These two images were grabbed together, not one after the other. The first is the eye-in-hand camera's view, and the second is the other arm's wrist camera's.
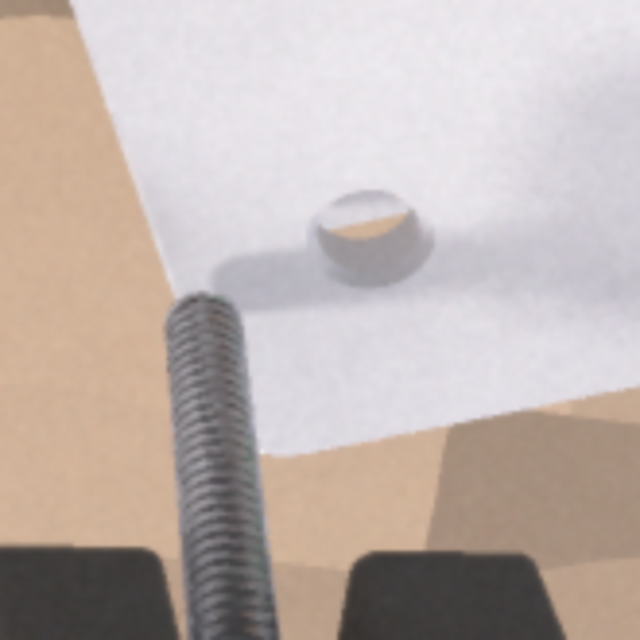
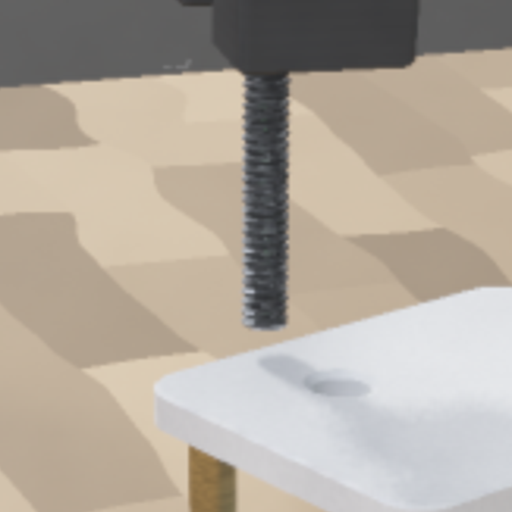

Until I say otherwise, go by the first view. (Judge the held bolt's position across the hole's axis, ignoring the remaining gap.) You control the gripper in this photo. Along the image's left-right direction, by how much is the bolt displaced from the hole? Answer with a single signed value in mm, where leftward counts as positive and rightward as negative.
+11.0 mm

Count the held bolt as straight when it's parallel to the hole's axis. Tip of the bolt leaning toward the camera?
No

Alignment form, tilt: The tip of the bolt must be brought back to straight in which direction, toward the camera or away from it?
The tip must be brought back 2° toward the camera.

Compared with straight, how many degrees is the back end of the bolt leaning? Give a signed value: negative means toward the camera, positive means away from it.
-2°

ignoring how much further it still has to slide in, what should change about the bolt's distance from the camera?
make it closer
